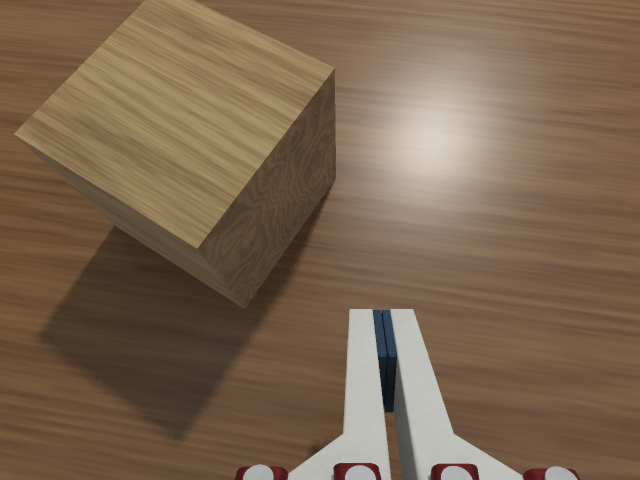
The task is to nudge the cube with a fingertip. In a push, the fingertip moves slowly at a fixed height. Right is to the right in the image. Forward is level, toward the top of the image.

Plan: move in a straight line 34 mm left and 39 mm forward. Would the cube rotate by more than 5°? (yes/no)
no

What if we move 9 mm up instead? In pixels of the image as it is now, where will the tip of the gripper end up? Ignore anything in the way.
(383, 330)

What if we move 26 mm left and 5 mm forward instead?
(270, 315)

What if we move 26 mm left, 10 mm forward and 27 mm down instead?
(283, 319)
